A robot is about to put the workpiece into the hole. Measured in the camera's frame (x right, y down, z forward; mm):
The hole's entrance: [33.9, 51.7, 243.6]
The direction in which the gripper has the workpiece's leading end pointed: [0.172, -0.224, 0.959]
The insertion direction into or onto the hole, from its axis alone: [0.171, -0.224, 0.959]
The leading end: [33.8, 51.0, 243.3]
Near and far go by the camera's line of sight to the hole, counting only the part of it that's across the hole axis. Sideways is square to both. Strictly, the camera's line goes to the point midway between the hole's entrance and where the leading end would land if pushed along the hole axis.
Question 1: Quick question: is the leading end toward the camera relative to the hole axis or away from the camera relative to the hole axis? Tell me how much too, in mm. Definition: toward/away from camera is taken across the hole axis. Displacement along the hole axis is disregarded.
0.7 mm toward
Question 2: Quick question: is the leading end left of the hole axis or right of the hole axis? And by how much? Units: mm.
0.1 mm left
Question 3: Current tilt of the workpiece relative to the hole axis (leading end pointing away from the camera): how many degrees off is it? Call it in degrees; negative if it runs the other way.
0
